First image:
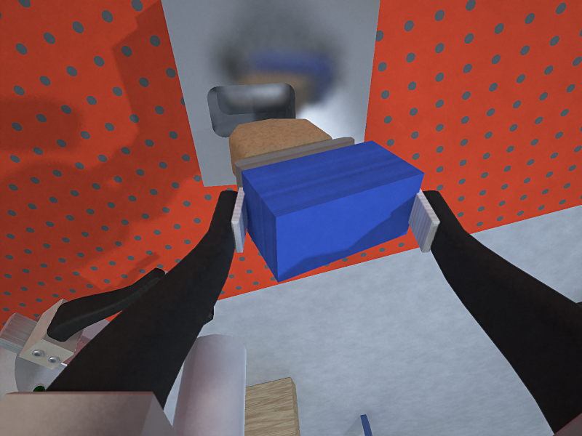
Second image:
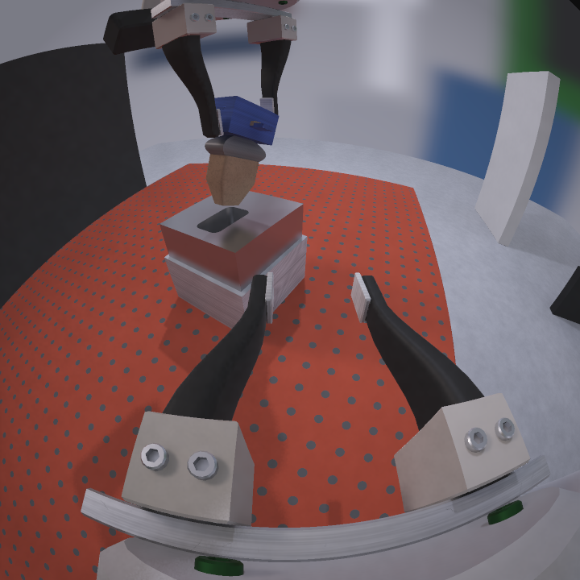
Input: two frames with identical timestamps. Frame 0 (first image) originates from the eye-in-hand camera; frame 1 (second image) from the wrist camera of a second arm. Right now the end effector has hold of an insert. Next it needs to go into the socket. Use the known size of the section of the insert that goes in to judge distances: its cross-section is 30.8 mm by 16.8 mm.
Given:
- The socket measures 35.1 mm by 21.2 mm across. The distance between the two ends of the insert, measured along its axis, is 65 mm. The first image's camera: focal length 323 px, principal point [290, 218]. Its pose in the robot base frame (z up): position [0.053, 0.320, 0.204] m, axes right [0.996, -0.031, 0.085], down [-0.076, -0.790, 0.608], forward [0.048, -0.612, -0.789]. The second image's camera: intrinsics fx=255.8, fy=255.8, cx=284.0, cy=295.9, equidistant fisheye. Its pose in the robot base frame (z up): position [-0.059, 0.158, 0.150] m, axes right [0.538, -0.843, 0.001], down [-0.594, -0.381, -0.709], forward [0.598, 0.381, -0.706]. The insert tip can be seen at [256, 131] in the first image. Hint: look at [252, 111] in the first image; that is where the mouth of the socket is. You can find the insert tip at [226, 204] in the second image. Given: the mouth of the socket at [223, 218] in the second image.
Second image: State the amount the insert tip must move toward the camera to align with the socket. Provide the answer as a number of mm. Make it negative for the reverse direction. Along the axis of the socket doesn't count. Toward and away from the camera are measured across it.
-2.6
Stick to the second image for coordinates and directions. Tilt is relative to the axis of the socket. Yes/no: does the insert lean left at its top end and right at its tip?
no
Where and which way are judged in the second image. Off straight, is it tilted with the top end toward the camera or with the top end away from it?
Top away
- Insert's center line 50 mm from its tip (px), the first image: [321, 196]
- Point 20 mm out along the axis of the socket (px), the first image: [252, 130]
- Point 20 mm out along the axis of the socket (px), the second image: [219, 191]
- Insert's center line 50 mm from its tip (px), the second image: [241, 128]
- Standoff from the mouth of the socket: 11.2 mm
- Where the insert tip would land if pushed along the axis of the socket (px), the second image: [228, 219]
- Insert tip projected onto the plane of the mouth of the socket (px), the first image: [256, 121]
